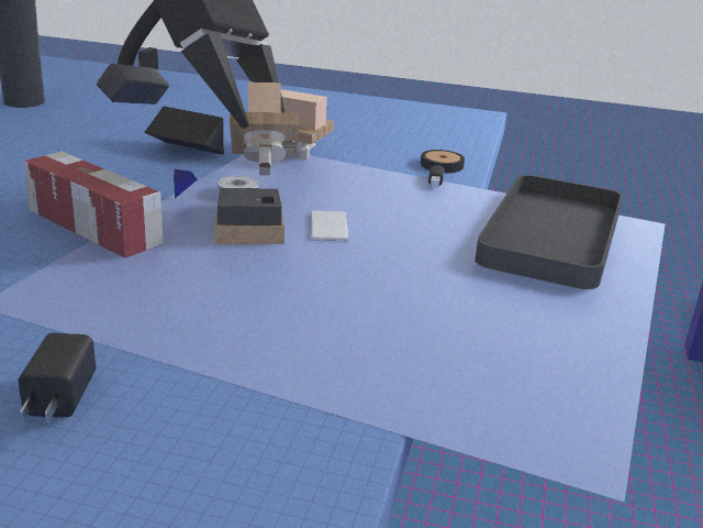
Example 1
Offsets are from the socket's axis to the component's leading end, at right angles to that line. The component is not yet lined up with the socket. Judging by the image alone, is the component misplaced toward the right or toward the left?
Toward the left
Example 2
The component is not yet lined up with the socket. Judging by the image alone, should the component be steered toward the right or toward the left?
Toward the right
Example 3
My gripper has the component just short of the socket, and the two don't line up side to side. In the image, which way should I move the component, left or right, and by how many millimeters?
Right, 2.5 mm
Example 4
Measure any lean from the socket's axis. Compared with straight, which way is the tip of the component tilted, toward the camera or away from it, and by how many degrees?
Toward the camera, 32.3°
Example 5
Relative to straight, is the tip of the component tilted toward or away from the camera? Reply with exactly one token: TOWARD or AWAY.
TOWARD
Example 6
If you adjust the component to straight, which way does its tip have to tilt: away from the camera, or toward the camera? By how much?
Away from the camera, 32.3 degrees
